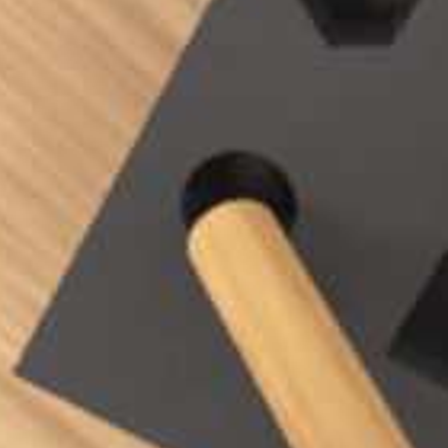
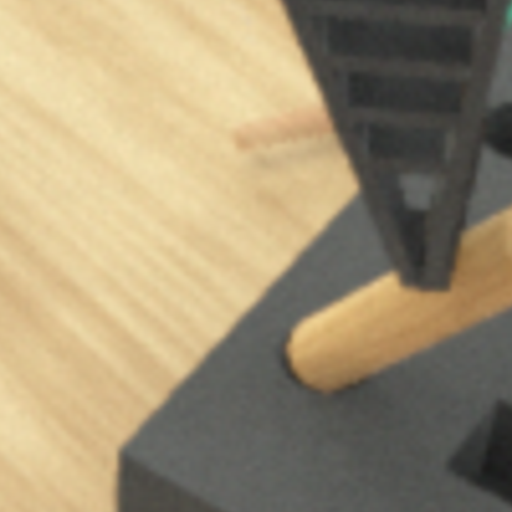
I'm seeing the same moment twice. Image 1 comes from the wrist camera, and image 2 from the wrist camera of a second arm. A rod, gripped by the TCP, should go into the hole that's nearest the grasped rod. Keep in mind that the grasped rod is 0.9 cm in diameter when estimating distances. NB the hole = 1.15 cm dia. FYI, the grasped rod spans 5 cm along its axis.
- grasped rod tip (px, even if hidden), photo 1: (227, 230)
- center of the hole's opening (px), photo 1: (238, 207)
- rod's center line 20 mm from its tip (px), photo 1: (301, 360)
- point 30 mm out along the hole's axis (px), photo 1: (209, 305)
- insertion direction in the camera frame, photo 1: [0.01, -0.34, 0.94]
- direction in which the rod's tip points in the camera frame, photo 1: [-0.40, -0.63, 0.67]
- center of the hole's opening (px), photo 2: (326, 356)
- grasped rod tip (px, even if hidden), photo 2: (319, 356)
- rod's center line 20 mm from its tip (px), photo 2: (401, 314)
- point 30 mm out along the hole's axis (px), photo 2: (351, 179)
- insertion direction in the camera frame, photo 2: [0.01, 0.64, 0.77]
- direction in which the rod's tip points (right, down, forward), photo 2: [-0.34, 0.22, 0.91]
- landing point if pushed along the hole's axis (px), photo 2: (317, 367)
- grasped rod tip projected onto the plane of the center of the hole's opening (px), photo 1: (229, 225)
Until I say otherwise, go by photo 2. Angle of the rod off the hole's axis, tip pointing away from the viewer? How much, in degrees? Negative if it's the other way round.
+22
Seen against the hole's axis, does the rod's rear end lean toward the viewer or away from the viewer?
toward
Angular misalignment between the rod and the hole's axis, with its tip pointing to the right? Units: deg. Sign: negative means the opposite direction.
-25
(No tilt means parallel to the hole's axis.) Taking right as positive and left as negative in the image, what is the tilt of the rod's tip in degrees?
-25°
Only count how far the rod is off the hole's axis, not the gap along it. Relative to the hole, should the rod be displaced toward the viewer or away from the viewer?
Away from the viewer
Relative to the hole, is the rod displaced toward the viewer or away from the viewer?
Toward the viewer
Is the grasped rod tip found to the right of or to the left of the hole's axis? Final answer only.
left
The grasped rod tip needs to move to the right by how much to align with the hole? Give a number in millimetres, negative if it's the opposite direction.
+0.9
